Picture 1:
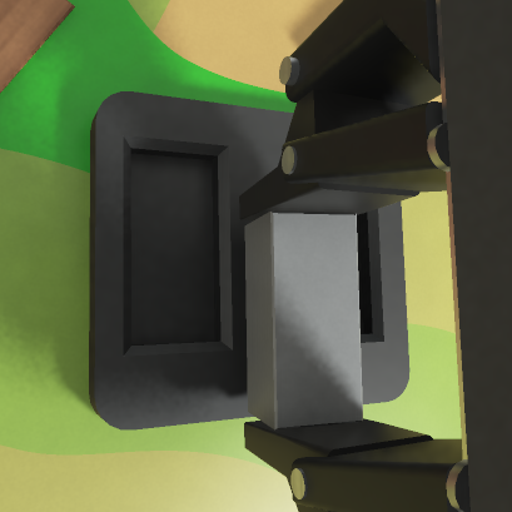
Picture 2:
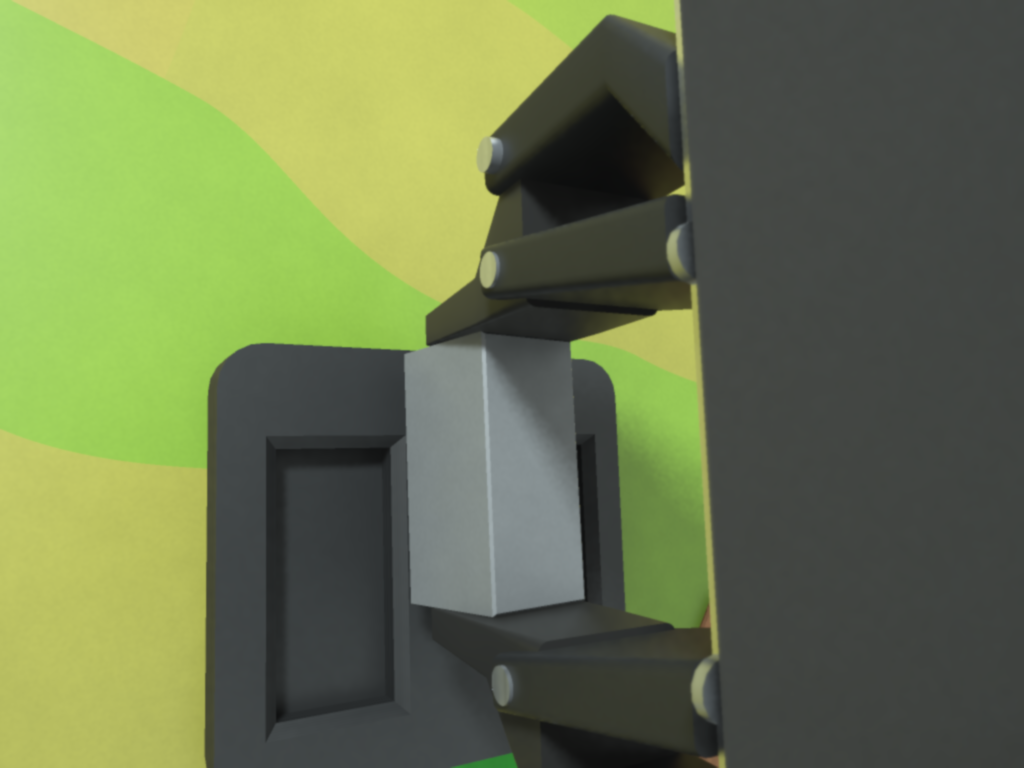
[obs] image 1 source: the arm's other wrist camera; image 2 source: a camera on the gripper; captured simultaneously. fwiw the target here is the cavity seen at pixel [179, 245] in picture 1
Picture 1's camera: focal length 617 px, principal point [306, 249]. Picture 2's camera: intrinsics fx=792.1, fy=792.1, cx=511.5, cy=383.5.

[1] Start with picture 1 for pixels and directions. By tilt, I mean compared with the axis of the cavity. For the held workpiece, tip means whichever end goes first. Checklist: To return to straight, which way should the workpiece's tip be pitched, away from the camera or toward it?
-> The tip should be pitched 8° toward the camera.
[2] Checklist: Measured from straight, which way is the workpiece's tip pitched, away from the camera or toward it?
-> The tip is pitched 8° away from the camera.
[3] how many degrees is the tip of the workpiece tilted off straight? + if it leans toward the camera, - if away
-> -8°
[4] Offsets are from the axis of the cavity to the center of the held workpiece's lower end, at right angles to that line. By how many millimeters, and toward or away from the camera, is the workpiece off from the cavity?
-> 19.1 mm away from the camera.
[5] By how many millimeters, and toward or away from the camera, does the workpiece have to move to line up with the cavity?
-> 19.1 mm toward the camera.
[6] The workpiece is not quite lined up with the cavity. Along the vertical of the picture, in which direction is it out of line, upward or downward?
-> Downward
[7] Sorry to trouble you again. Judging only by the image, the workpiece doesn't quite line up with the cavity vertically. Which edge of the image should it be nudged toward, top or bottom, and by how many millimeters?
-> Top, 19.7 mm
